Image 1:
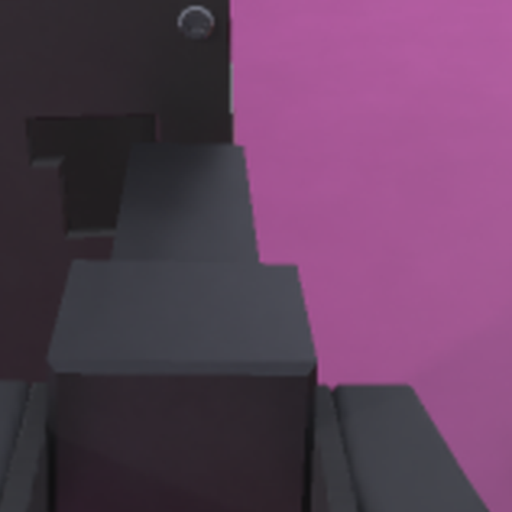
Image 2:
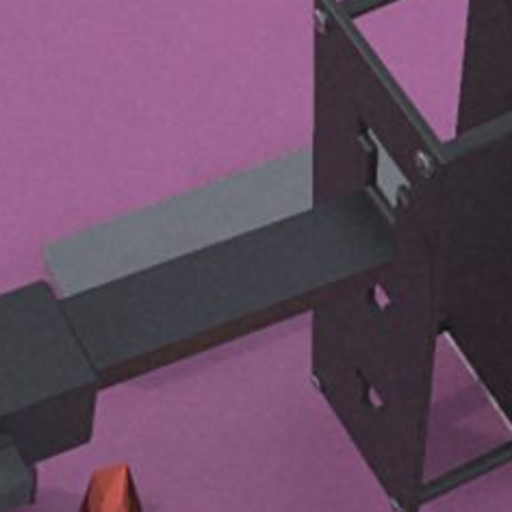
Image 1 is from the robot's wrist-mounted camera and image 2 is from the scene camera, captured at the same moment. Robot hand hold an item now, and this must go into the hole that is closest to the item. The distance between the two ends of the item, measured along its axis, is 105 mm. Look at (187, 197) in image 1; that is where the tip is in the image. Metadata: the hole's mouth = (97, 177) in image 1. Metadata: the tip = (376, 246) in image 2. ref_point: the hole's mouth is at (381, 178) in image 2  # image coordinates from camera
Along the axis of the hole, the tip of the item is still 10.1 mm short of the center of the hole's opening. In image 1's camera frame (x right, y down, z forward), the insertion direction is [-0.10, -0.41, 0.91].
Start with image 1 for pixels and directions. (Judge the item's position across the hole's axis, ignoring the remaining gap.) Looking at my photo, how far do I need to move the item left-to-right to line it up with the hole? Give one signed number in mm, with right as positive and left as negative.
-15.3 mm

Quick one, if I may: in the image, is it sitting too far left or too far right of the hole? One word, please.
right

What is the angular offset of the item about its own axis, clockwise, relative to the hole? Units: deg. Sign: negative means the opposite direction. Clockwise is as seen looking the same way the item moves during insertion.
4

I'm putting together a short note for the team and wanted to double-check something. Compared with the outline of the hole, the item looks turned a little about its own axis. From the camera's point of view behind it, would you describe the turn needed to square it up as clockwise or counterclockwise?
Counterclockwise

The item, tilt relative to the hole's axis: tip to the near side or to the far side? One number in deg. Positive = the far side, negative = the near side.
7

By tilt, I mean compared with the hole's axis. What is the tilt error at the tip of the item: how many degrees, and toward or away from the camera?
7° away from the camera

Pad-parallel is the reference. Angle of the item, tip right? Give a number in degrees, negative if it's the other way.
0
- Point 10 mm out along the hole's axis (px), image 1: (93, 199)
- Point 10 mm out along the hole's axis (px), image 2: (342, 195)
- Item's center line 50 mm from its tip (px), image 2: (171, 322)
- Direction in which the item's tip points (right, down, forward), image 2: [0.87, -0.33, 0.37]
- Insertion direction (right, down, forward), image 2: [0.87, -0.40, 0.28]
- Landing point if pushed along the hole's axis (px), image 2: (416, 228)
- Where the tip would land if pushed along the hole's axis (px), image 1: (186, 174)
